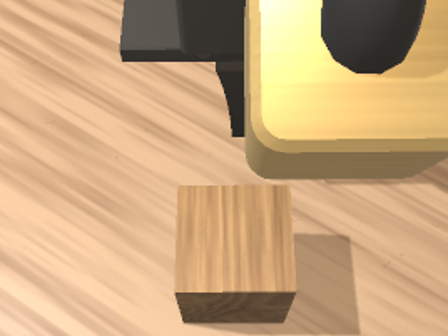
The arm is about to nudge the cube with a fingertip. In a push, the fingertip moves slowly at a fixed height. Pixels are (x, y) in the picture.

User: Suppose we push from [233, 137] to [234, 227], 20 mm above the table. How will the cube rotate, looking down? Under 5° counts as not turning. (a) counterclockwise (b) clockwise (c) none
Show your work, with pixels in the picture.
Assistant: In the picture, it goes mostly down.
The center of mass is at [233, 258].
The push's line passes through the center of mass.
Pushing down, through the center of mass, slides it with almost no turn.
Answer: c
